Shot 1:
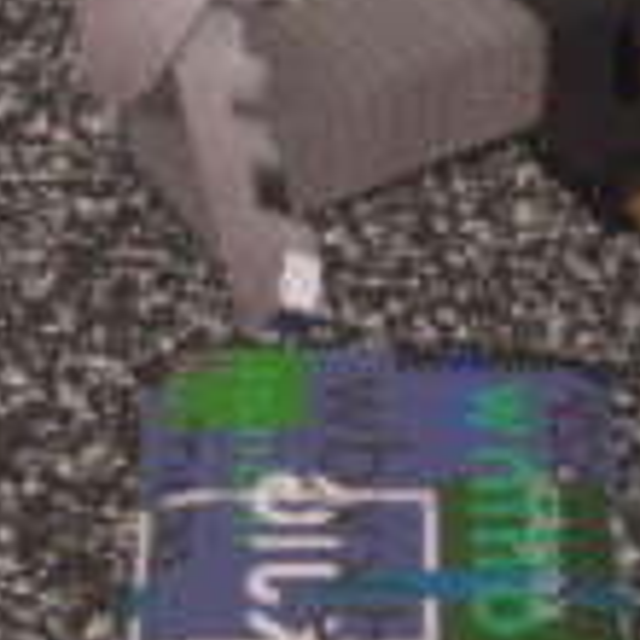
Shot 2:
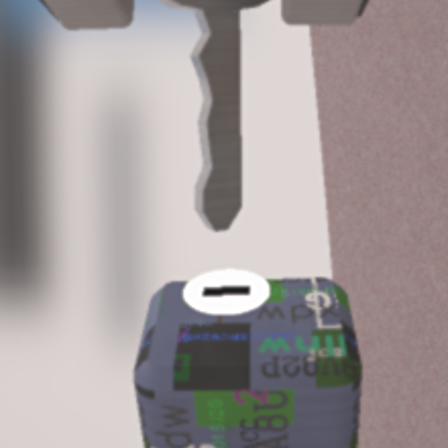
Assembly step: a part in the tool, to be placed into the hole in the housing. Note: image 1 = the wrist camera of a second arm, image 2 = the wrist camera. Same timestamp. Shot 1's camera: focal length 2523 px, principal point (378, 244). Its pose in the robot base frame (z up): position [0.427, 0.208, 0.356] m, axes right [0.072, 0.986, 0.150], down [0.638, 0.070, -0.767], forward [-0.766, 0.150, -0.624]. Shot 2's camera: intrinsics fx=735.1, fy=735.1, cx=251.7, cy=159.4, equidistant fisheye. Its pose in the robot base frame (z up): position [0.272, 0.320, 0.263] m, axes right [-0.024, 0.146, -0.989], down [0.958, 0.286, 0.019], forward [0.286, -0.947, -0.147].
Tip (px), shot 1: (290, 319)
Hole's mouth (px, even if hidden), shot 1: (250, 461)
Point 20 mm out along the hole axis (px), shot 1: (261, 231)
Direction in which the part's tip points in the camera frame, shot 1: [0.21, 0.65, -0.73]
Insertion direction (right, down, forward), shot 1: [0.00, 0.68, -0.73]
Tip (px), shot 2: (217, 229)
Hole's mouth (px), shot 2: (226, 291)
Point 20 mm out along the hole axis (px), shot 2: (219, 164)
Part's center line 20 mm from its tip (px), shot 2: (215, 83)
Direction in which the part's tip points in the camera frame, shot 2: [0.01, 0.99, 0.14]
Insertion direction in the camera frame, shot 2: [0.03, 0.94, 0.35]
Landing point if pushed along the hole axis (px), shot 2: (221, 298)
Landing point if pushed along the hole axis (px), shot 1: (285, 454)
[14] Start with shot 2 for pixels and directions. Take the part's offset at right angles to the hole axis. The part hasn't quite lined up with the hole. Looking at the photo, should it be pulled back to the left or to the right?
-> It should be pulled back to the right.
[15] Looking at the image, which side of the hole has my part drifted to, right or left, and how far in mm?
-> Left, 0.8 mm
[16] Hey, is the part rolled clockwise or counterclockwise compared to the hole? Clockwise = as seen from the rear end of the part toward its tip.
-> Counterclockwise
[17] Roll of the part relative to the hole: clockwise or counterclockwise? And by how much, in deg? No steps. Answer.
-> 31° counterclockwise
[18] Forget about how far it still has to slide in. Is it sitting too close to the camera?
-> Yes
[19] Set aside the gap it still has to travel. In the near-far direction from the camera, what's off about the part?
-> It's too near the camera.
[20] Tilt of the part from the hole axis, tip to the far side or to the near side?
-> Near side
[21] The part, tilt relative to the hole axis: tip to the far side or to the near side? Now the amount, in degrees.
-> 12° to the near side
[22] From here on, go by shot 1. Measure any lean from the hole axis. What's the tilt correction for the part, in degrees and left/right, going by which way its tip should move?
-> 12° left
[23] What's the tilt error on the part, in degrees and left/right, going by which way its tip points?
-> 12° right
